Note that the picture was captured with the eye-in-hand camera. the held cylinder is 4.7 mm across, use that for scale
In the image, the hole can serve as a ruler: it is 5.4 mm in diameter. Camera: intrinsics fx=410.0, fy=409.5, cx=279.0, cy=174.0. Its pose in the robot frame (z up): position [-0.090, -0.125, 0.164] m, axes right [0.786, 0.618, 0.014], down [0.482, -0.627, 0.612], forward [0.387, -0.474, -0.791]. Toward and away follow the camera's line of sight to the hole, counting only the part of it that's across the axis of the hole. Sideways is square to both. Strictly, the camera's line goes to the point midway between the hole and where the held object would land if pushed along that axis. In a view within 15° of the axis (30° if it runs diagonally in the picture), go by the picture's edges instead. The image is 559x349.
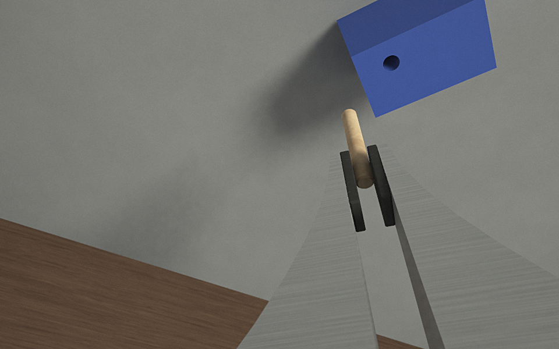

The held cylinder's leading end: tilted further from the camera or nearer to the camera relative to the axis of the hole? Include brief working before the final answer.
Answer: If it were straight, the held cylinder would be seen about 31° from end-on
It's seen about 34° from end-on
Its tail end leans 34 - 31 = 3° further from the camera, so its leading end points nearer to the camera
Answer: Nearer
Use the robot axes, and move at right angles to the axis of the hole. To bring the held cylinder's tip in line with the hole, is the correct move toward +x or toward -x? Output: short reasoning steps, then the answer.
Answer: Move to the right ≈ 18.3 mm, along [0.41, 0.91, 0.00]
Move further from the camera ≈ -3.8 mm, along [0.91, -0.41, 0.00]
x: 18.3 × 0.41 + -3.8 × 0.91 = 4.0 mm
Answer: +x
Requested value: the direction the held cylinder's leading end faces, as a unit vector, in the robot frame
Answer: [-0.03, 0.05, -1.00]
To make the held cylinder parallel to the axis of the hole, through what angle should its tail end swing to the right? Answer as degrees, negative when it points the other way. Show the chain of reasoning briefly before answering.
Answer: Leading end at (348, 114)
30 mm back along its center line: (363, 176)
If it were straight, that would be at (365, 171)
The difference has a component of 4.0 px to the left
At about 3.88 px/mm, that's 4.0 / 3.88 = 1.0 mm
Its tail end leans asin(1.0 / 30) = 2° that way, so its leading end points to the right
Answer: 2
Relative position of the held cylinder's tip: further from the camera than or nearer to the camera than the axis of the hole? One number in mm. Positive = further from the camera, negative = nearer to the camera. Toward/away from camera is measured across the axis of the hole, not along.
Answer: 3.8
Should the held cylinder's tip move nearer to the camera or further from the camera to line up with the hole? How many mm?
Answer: 3.8 mm nearer
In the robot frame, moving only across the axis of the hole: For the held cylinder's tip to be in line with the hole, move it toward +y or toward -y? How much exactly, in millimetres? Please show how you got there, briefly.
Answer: Move to the right ≈ 18.3 mm, along [0.41, 0.91, 0.00]
Move further from the camera ≈ -3.8 mm, along [0.91, -0.41, 0.00]
y: 18.3 × 0.91 + -3.8 × -0.41 = 18.2 mm
Answer: 18.2 mm +y
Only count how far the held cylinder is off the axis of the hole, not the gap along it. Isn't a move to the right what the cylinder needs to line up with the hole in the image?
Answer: Yes
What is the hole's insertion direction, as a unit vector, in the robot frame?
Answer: [0.00, 0.00, -1.00]
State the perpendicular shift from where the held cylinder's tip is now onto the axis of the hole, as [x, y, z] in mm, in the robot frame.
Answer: [4.0, 18.3, 0.0]
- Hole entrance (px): (391, 63)
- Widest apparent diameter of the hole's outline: 18 px
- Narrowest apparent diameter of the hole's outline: 15 px
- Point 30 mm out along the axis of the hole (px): (417, 108)
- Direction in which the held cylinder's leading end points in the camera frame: [0.00, -0.65, 0.76]
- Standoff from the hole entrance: 12.2 mm
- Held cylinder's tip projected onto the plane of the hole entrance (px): (343, 96)
